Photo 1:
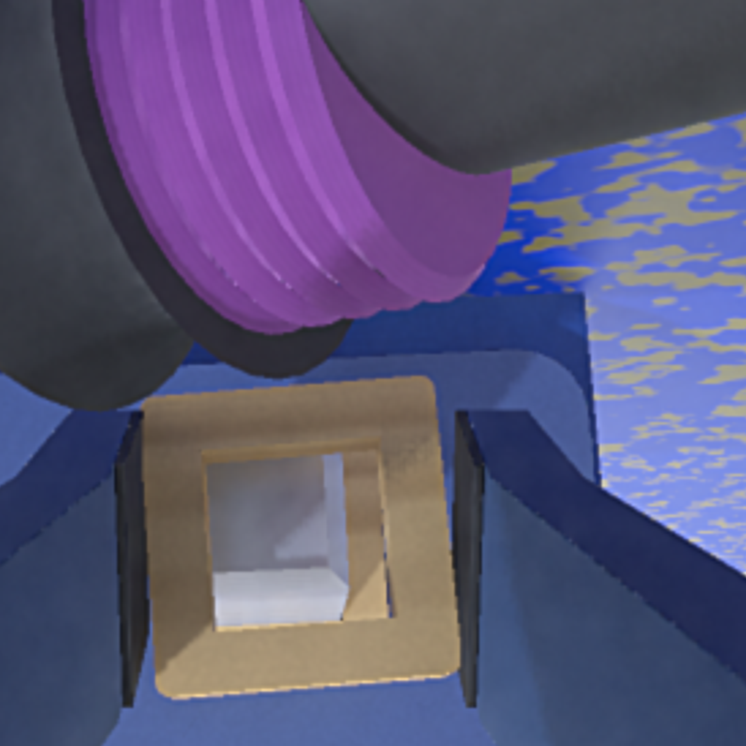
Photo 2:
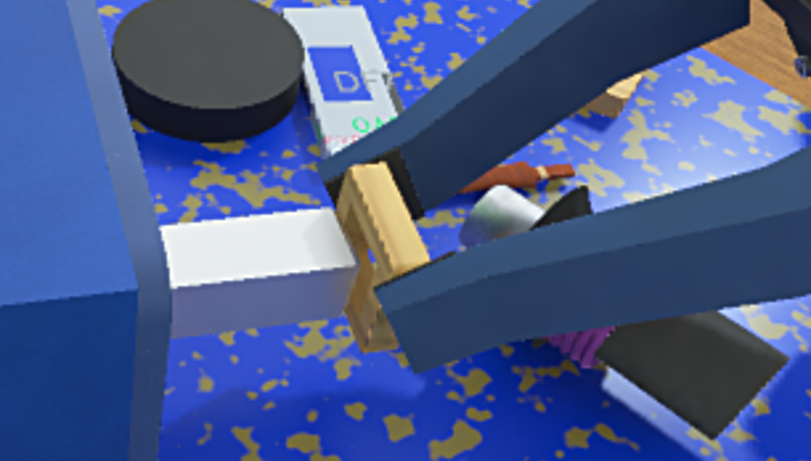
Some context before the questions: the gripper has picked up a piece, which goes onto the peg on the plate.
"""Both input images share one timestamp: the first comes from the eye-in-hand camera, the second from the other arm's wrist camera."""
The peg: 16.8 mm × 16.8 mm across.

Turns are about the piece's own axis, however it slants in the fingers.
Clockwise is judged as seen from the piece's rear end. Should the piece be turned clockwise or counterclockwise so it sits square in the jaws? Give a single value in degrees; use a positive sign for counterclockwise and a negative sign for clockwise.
-5
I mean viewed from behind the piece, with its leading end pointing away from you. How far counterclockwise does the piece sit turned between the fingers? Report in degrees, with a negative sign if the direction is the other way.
5
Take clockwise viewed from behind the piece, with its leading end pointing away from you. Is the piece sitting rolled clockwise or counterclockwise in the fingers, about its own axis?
Counterclockwise
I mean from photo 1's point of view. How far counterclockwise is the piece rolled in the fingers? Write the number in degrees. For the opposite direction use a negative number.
5
